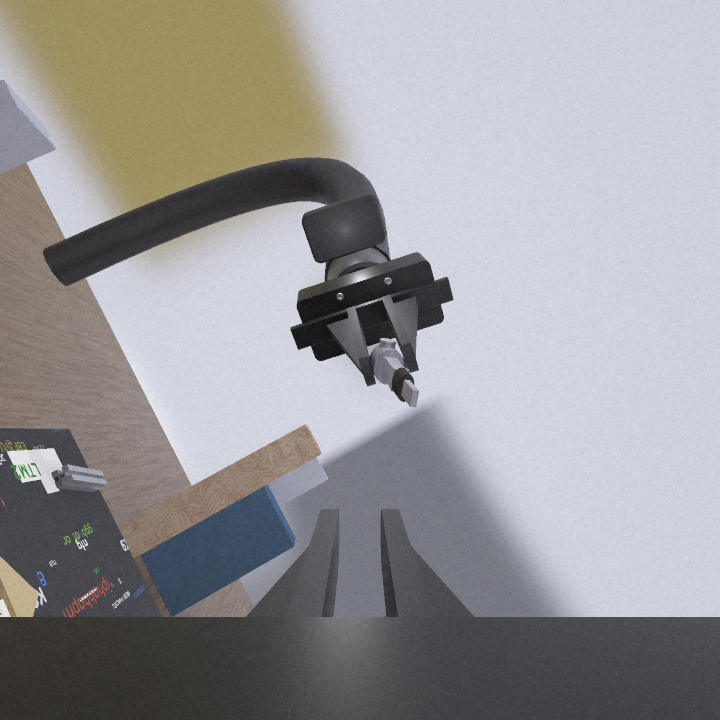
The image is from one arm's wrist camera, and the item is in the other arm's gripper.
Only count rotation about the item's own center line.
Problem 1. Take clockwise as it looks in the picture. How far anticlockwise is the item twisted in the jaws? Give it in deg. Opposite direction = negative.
-27
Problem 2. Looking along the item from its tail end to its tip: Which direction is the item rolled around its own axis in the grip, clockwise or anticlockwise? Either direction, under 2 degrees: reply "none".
Anticlockwise
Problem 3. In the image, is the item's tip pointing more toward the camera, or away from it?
Toward
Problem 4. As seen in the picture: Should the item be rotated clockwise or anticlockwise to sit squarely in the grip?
Anticlockwise
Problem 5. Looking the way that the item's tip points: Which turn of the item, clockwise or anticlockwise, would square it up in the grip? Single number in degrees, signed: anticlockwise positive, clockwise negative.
-27
